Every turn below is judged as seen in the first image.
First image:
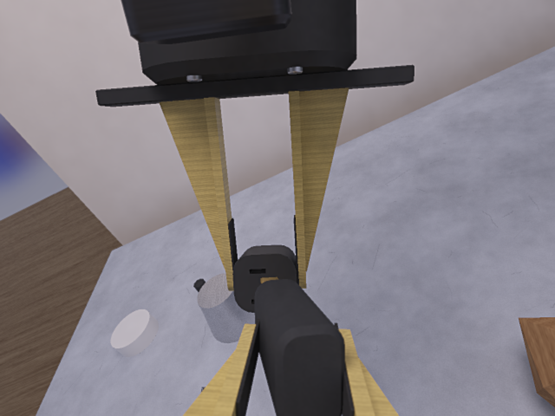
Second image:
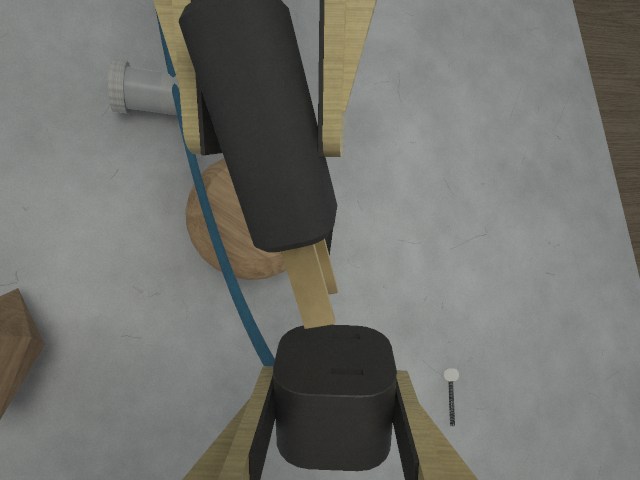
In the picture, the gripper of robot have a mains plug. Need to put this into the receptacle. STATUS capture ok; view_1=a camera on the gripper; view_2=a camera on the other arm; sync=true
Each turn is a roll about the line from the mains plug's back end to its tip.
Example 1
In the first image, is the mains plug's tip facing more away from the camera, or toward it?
Away
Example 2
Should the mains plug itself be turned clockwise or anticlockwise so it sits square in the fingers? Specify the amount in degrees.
2° clockwise
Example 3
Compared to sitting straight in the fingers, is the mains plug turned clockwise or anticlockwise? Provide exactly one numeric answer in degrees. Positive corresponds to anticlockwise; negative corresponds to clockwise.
2
